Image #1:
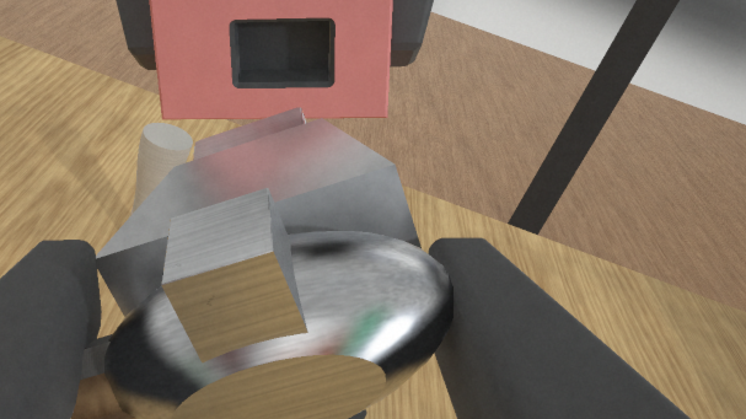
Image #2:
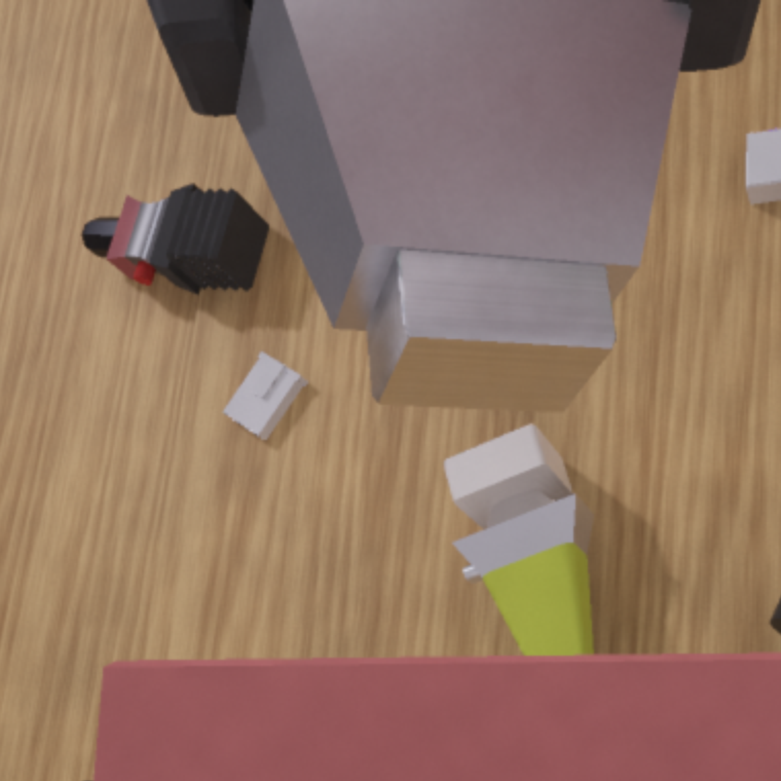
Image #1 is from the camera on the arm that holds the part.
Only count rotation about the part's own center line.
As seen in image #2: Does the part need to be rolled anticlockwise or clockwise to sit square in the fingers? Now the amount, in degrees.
Anticlockwise, 19°

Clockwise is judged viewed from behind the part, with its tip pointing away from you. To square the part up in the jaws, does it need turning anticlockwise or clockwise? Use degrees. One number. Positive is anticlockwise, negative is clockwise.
-19
